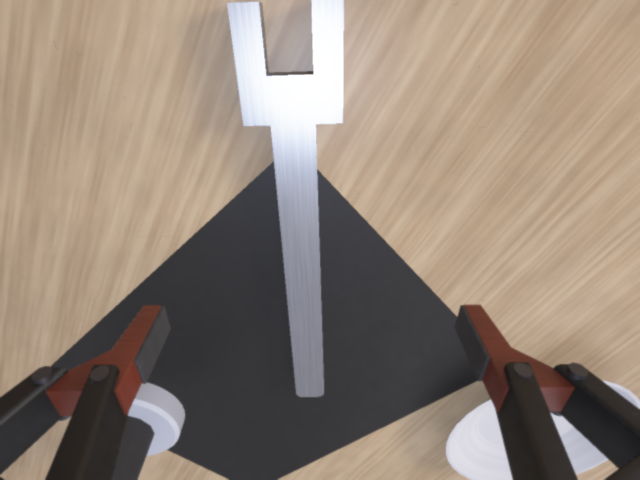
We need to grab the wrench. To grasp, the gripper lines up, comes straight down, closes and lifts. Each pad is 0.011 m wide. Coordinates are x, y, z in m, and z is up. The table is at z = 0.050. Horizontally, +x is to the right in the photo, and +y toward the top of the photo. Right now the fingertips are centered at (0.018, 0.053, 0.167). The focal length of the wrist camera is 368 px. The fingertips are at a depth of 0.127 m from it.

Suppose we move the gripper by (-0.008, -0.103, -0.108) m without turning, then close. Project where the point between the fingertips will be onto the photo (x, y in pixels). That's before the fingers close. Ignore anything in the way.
(303, 317)

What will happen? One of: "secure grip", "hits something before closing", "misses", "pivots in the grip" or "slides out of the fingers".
pivots in the grip
